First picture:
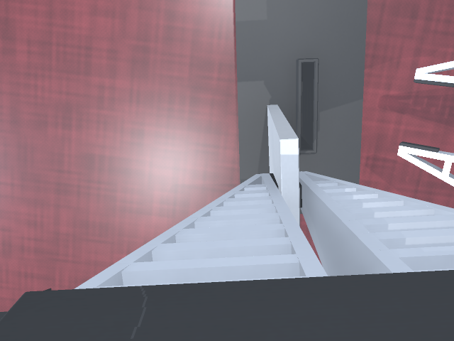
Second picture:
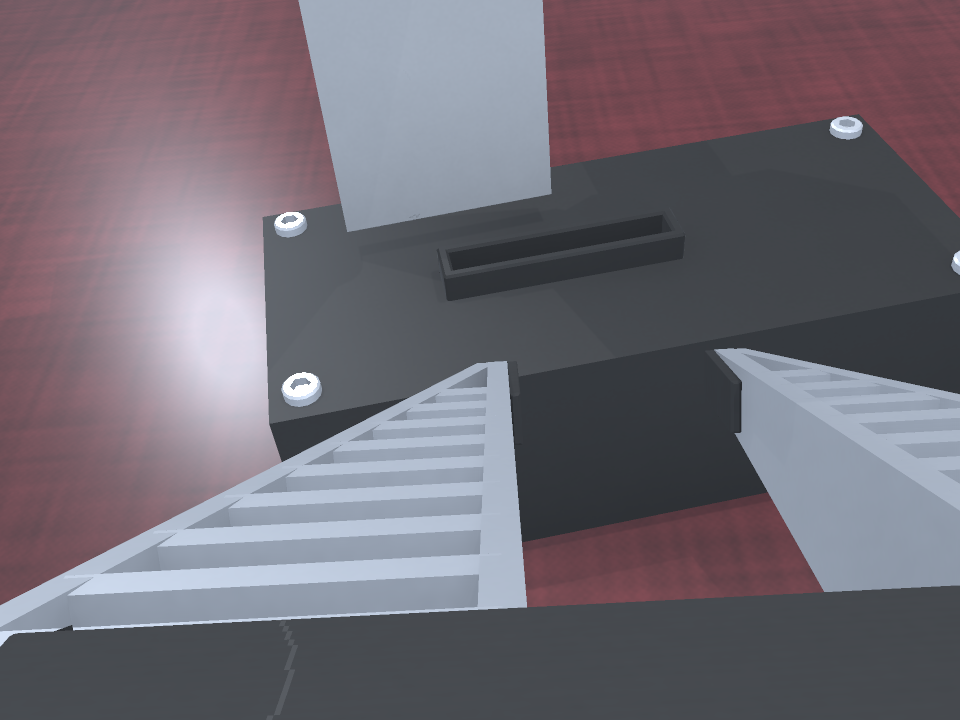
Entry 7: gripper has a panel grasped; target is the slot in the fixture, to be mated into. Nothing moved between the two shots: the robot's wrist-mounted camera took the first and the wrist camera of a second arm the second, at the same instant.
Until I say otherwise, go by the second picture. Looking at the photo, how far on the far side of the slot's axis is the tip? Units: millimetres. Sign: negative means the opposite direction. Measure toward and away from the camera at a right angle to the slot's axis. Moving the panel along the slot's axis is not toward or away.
12.7
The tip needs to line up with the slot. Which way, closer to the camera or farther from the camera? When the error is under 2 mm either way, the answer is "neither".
closer
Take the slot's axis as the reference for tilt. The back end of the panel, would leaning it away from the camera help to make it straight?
No
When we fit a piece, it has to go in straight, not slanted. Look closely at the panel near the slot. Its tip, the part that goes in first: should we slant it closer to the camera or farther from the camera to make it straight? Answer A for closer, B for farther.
B
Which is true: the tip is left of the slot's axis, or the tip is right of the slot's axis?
left
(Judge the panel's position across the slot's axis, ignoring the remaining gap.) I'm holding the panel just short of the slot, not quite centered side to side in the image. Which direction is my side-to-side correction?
Rightward.
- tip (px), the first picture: [273, 146]
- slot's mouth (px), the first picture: [307, 107]
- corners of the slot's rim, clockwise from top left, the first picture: [302, 63], [314, 62], [313, 149], [301, 149]
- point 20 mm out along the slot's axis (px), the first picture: [315, 112]
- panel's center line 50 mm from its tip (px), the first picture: [280, 173]
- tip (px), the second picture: [448, 207]
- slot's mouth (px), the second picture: [560, 240]
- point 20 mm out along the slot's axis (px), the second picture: [556, 139]
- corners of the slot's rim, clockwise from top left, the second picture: [448, 250], [662, 212], [672, 229], [453, 268]
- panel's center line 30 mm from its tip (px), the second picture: [428, 52]
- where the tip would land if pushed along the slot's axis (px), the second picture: [448, 208]
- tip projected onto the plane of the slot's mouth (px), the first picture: [273, 146]
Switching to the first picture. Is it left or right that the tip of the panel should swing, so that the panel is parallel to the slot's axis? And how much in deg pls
left, 2°
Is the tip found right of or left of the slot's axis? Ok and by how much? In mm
left, 14.9 mm
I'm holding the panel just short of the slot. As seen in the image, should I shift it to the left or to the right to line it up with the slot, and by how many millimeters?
To the right, 14.9 mm
